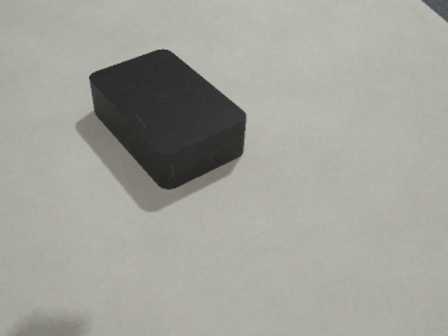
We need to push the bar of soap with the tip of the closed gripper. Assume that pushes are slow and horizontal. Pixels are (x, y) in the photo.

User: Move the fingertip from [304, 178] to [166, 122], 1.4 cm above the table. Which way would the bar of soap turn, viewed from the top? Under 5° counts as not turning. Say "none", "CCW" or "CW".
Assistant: CW
